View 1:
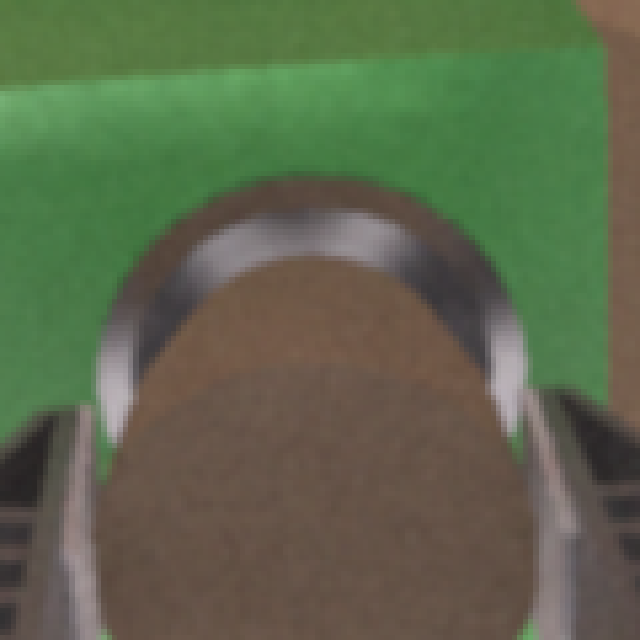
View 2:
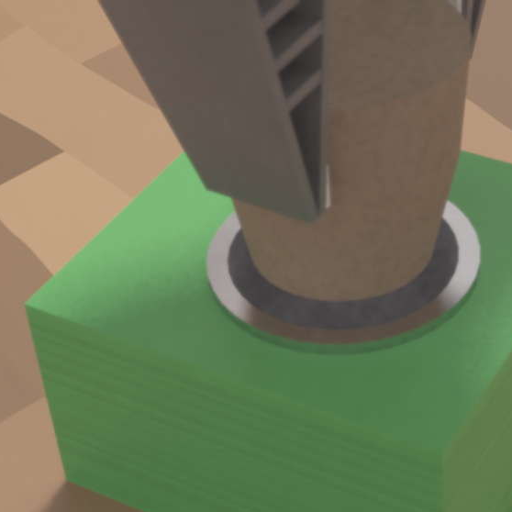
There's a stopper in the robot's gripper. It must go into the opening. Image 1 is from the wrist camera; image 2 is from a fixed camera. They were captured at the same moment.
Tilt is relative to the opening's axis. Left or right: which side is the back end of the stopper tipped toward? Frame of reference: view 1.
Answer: Left

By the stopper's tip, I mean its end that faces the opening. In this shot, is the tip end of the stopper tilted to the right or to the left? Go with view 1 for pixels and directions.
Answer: It's tilted to the right.

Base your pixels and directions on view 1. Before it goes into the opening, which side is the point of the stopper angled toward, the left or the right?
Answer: It's angled toward the right.
